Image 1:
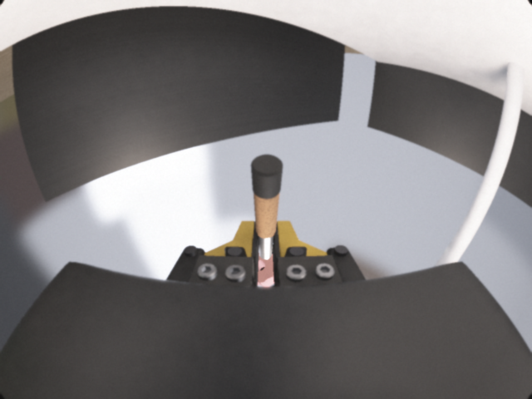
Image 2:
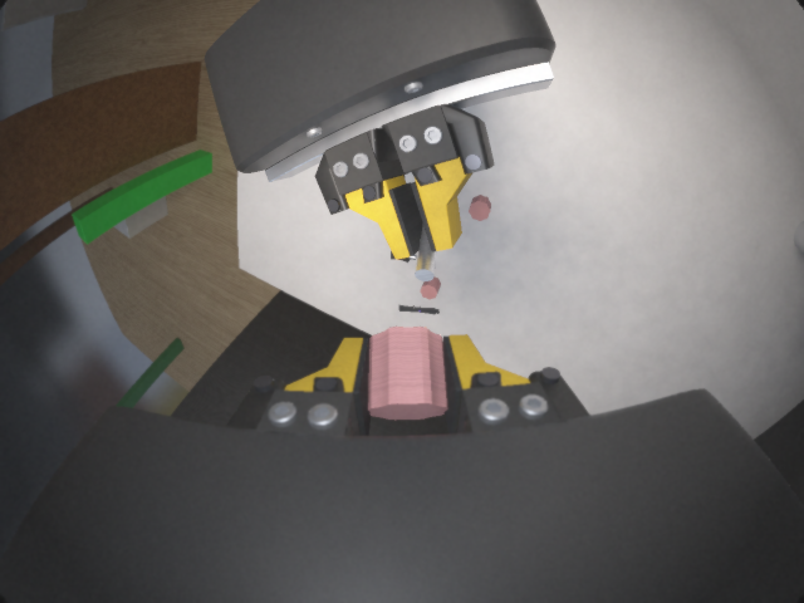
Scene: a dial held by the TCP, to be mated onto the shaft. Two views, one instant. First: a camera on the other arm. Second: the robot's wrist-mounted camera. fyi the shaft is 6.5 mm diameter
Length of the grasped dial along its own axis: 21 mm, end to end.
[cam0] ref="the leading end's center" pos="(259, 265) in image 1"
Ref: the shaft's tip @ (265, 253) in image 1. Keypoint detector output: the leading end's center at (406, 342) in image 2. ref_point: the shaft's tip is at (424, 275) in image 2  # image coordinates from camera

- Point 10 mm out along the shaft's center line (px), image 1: (265, 259)
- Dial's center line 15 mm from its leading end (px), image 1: (263, 270)
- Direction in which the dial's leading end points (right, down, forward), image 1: [-0.15, -0.52, -0.84]
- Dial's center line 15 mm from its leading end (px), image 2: (407, 390)
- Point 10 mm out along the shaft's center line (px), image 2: (420, 300)
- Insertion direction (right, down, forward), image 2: [0.15, -0.84, 0.53]
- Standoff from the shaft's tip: 23.8 mm
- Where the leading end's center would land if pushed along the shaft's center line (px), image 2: (416, 278)
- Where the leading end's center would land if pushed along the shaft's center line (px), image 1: (258, 251)
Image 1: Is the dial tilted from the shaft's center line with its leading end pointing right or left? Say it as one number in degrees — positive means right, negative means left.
-9.3
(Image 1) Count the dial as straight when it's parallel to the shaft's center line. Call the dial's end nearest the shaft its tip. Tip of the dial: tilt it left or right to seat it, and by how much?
Right by 9.3°
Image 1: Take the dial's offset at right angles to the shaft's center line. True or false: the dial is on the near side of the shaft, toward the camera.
False
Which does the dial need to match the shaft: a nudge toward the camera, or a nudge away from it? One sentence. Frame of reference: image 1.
It needs a nudge toward the camera.
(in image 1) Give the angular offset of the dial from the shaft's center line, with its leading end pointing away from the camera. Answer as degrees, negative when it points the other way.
-3.7
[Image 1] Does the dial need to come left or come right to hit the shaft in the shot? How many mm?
Right, 3.4 mm
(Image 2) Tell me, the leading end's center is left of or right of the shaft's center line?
Left
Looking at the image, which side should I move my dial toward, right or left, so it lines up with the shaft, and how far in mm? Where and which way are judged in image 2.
Right, 2.5 mm
